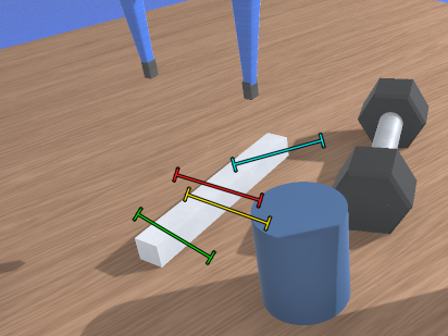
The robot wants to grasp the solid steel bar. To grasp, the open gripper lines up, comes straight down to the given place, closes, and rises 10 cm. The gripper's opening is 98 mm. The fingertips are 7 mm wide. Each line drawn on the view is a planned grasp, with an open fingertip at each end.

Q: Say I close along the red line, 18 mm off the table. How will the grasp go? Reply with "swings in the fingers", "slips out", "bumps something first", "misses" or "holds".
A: holds
